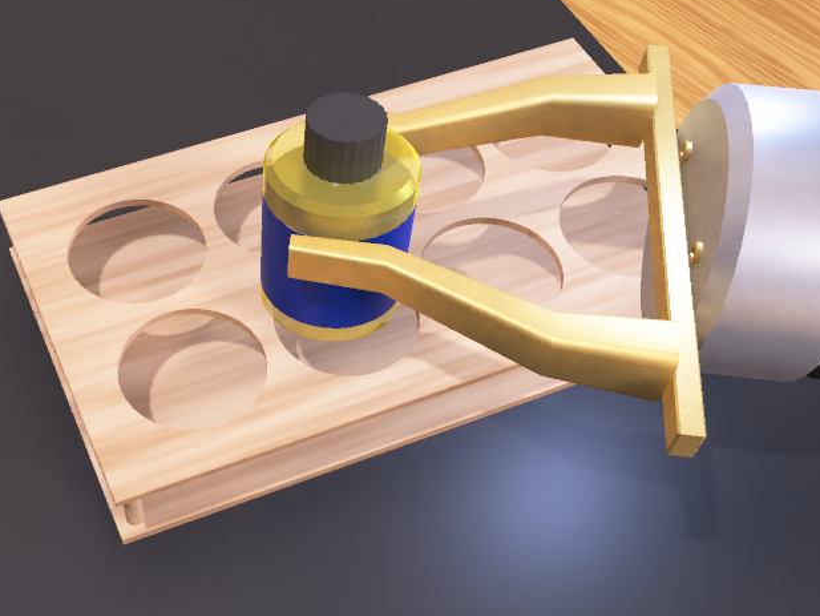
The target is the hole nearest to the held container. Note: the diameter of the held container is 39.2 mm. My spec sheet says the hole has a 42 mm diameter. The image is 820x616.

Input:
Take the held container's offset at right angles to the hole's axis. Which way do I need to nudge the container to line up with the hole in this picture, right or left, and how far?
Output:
Right, 5 mm
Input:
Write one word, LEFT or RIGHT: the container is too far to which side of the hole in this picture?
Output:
LEFT
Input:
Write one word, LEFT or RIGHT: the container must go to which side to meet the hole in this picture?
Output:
RIGHT
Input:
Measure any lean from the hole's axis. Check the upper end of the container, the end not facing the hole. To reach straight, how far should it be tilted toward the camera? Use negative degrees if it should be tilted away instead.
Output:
5°
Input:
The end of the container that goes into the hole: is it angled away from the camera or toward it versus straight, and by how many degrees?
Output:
Toward the camera, 5°
